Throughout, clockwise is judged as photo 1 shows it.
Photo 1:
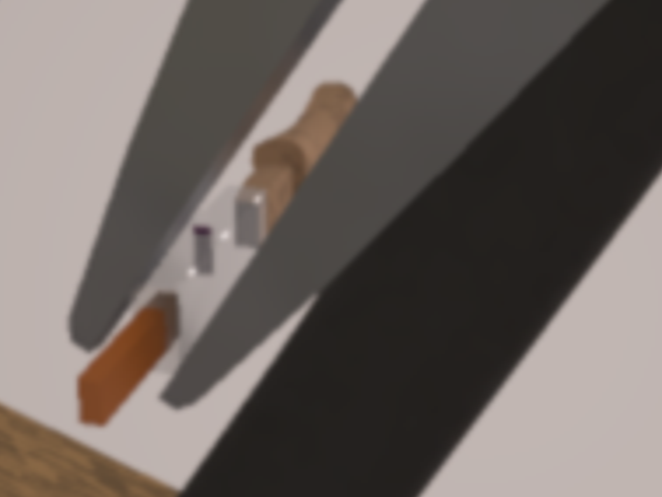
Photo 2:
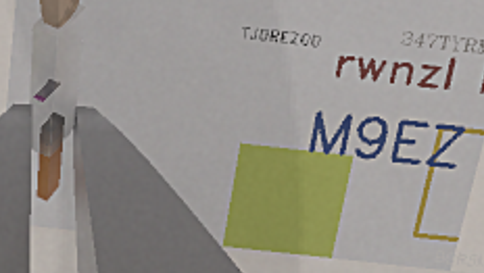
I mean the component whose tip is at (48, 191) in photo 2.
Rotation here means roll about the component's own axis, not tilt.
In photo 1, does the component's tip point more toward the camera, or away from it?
toward

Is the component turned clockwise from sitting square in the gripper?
no
